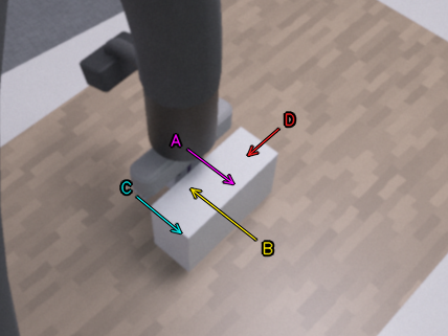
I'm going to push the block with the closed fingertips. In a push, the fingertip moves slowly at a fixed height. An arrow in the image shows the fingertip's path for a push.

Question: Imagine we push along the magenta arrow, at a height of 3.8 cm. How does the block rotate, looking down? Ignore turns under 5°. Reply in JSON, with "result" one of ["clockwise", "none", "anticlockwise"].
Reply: {"result": "clockwise"}
